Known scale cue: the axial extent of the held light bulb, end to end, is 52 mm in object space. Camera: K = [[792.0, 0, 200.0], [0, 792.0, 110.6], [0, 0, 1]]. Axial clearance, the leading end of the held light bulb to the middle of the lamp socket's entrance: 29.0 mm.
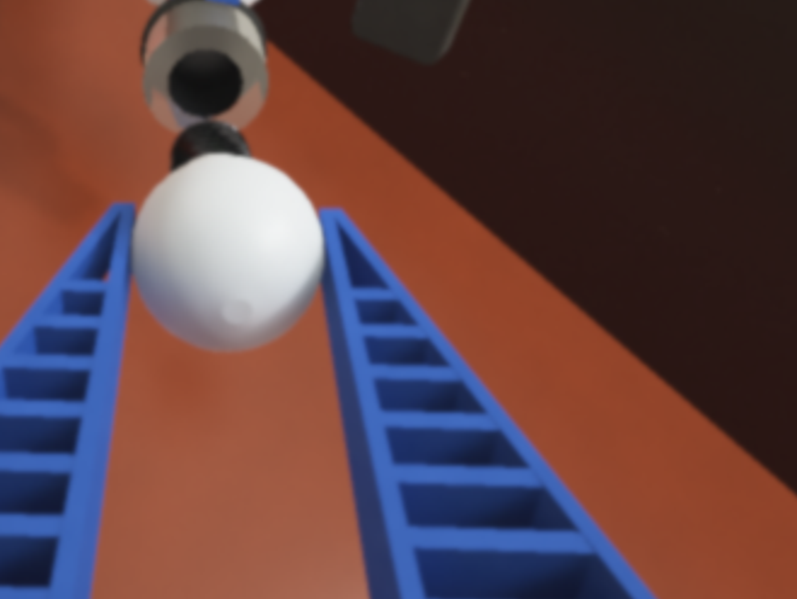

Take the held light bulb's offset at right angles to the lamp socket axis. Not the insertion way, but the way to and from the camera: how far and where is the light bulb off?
2.7 mm too far from the camera

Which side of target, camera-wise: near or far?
Far.

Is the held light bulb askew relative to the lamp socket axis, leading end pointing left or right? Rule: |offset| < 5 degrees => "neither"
neither

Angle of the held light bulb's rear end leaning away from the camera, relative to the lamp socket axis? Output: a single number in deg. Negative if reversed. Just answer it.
-3.4

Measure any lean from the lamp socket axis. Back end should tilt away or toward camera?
away

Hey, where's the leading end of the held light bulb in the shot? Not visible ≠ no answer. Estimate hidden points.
(209, 154)

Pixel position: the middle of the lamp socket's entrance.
(205, 84)

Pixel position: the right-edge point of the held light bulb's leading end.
(245, 151)

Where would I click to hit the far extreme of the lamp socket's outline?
(207, 117)

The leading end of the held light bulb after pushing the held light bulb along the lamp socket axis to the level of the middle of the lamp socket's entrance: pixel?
(205, 94)

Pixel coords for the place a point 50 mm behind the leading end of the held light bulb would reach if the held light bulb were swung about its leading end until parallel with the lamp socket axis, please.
(218, 318)
